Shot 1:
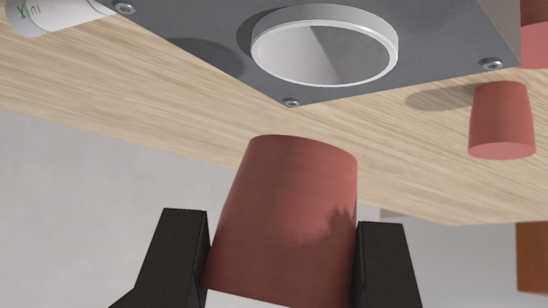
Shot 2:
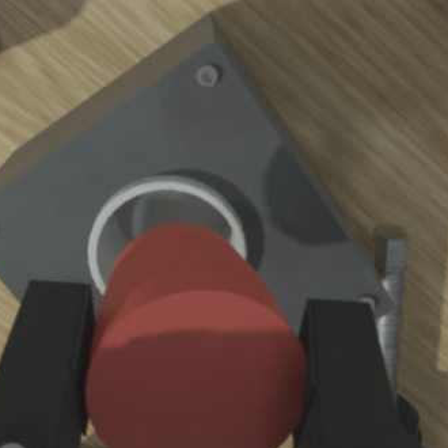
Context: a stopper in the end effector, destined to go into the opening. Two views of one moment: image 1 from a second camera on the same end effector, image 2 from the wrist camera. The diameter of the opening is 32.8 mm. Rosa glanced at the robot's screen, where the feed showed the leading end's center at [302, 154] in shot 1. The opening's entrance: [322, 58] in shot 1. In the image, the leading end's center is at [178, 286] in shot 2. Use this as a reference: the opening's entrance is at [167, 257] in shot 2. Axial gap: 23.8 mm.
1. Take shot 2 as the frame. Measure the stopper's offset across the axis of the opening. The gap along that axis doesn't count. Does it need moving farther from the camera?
Yes.
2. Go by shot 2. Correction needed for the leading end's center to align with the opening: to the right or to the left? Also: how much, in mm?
left, 2.8 mm
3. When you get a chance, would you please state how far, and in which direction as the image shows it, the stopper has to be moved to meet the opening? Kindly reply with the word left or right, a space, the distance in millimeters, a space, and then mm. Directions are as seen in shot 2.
left 2.8 mm
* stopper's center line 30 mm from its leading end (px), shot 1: [277, 275]
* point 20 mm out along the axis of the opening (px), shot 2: [163, 296]
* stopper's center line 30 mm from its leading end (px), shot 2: [194, 369]
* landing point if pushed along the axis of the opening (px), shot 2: [180, 240]
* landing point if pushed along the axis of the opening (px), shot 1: [310, 65]
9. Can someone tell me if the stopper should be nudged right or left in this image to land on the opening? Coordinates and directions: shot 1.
It should be nudged right.
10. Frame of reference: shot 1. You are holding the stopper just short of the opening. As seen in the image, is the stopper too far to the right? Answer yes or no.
No
